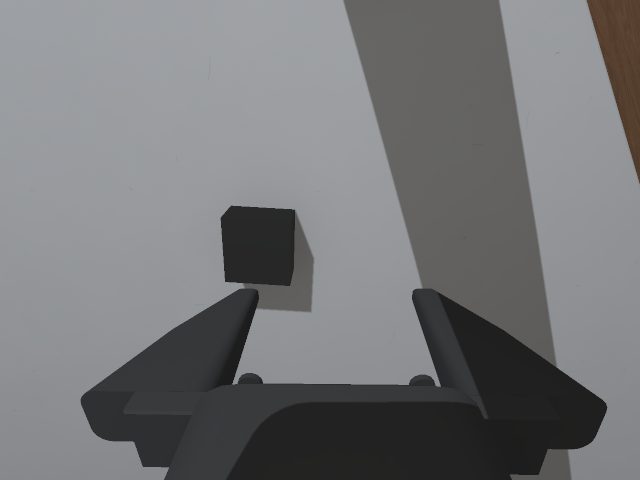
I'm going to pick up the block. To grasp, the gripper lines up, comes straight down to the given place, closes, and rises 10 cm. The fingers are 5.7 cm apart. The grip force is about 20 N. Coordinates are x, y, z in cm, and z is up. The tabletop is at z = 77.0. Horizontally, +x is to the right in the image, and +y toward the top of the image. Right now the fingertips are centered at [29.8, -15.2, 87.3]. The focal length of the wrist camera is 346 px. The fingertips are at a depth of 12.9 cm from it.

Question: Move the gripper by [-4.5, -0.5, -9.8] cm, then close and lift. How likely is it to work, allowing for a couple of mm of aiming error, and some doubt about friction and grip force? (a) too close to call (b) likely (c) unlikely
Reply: b
